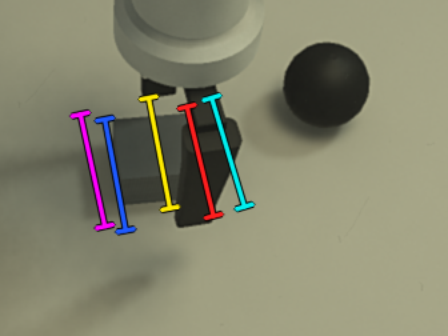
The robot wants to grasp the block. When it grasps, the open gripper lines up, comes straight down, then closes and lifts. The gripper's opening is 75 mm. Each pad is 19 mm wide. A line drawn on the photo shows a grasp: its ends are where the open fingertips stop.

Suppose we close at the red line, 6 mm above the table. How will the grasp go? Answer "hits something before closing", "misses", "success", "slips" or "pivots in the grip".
success
